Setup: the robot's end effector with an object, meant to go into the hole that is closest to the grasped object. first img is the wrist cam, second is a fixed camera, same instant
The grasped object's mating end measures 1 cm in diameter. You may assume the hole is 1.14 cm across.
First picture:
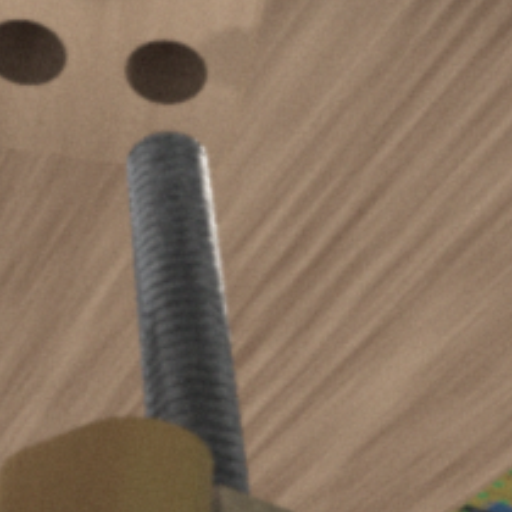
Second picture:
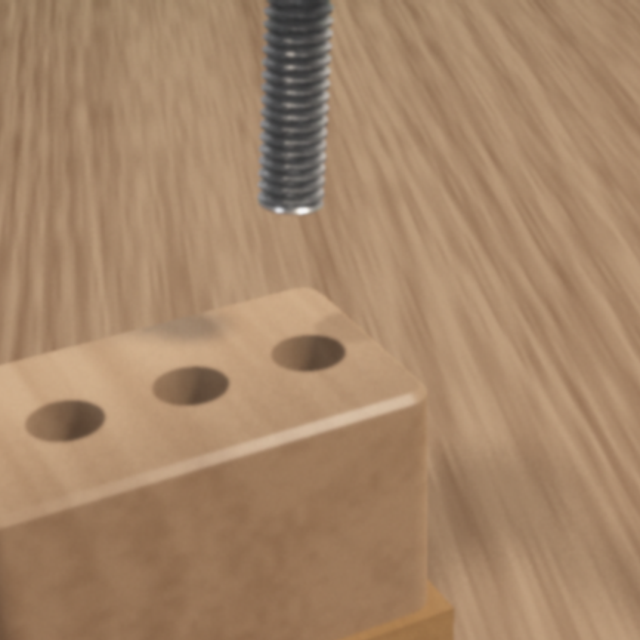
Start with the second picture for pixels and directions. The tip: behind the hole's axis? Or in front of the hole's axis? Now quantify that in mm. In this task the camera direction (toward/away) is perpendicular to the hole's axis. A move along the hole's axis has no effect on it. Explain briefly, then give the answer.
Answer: The second picture: tip at [290, 205], hole at [308, 352]
The first picture: tip at [166, 159], hole at [166, 72]
Let g be the gap along the axis, d the offset away from the second picture's camera, and s the offset to the right in the second picture
s ≈ -1.6 mm
In the second picture it looks 21.6 mm out along the axis: 0.87 g + 0.49 d = 21.6
In the first picture it looks 10.3 mm out along the axis: 0.64 g - 0.67 d + 0.36 s = 10.3
Solving: g = 22.1 mm, d = 4.9 mm
So: 4.9 mm behind

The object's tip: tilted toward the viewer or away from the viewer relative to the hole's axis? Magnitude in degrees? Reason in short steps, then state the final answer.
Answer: If it were straight, the object would be seen about 66° from end-on
It's seen about 71° from end-on
Its back end leans 71 - 66 = 5° away from the viewer, so its tip points toward the viewer
So: 5° toward
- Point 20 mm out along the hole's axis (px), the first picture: [157, 176]
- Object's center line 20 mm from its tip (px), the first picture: [178, 278]
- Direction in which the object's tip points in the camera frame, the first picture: [-0.10, -0.75, 0.65]
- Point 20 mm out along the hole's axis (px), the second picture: [303, 232]
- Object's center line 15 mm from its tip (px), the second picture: [294, 104]
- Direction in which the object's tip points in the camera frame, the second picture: [-0.06, 0.89, 0.45]
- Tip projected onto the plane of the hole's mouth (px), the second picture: [297, 337]
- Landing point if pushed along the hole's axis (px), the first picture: [174, 44]
